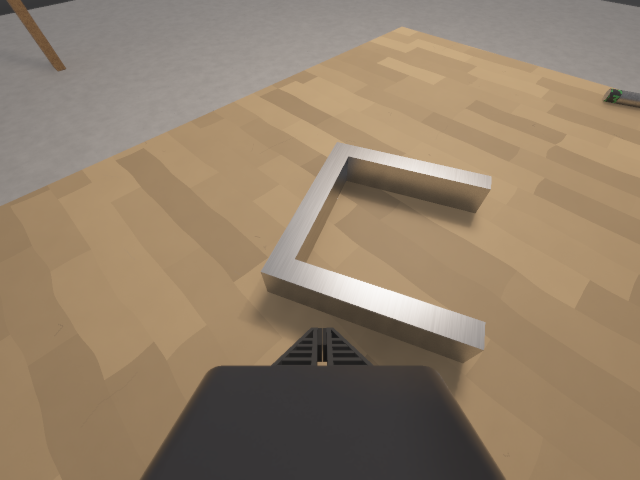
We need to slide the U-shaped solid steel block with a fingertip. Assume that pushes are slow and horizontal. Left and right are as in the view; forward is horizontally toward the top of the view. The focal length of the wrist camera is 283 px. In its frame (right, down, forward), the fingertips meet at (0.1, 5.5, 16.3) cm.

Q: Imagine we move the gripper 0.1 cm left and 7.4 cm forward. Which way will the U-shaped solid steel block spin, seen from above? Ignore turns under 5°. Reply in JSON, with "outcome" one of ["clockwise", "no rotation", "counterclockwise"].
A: {"outcome": "clockwise"}

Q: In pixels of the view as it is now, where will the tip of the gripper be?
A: (320, 234)

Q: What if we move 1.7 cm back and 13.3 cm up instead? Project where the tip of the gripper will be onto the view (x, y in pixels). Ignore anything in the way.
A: (322, 178)

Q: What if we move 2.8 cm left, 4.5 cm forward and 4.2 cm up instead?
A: (271, 228)

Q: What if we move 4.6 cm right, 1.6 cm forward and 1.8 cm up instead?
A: (403, 295)
